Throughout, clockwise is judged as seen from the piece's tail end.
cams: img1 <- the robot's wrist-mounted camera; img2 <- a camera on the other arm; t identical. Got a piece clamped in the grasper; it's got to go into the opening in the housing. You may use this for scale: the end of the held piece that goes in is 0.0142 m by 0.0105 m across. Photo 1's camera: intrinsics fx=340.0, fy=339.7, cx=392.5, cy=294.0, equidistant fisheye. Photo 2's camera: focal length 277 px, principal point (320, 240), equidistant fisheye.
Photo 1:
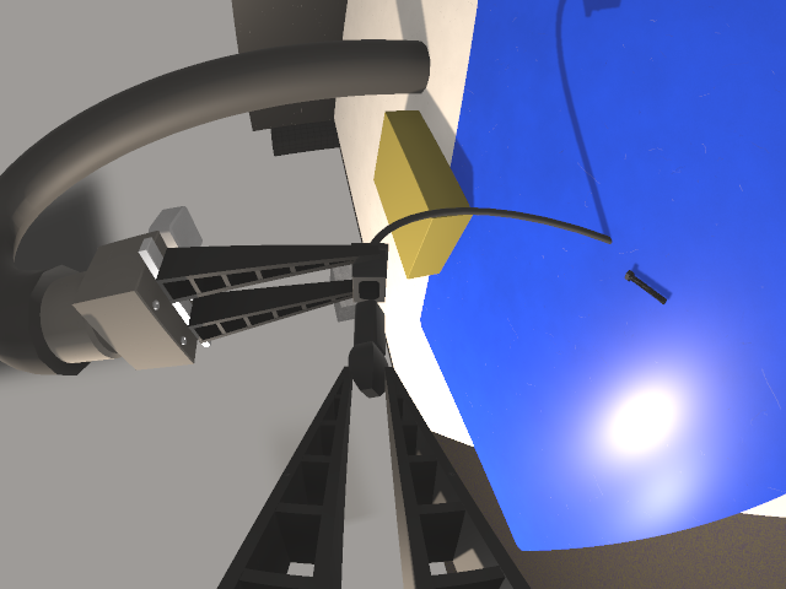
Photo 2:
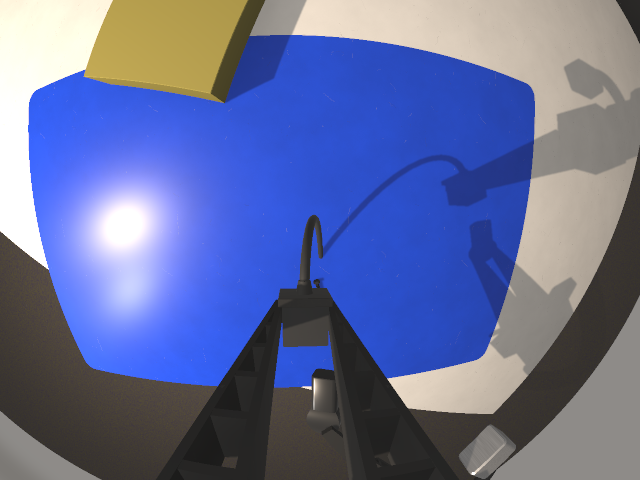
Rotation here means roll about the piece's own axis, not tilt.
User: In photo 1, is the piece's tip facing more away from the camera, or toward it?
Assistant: away
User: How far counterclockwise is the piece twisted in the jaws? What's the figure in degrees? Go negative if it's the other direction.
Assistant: 23.3
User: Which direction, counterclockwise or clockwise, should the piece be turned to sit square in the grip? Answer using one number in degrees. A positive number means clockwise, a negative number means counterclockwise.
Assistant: 23.3
